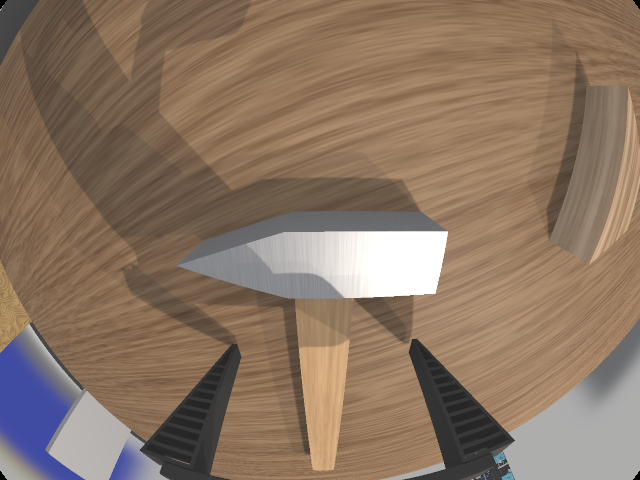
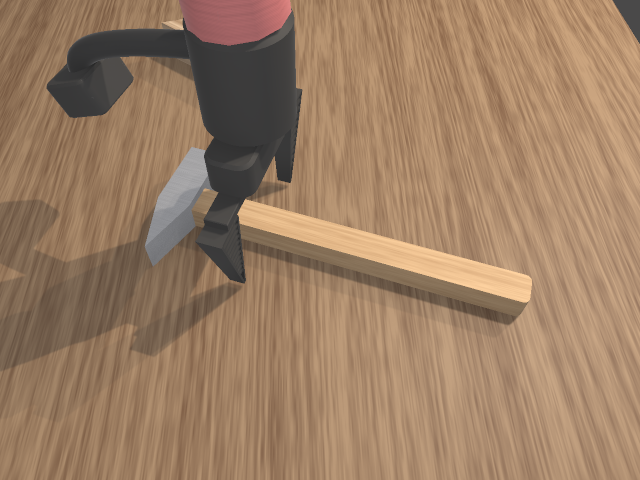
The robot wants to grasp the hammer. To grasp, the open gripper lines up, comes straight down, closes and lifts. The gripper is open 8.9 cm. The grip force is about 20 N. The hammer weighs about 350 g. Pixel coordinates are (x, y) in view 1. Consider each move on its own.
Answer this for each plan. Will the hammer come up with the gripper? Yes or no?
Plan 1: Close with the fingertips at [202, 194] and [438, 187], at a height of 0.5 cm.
No
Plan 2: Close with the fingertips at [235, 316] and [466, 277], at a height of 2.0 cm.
No
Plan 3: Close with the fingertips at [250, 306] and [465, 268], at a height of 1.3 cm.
Yes
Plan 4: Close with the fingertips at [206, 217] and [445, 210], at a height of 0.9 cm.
No
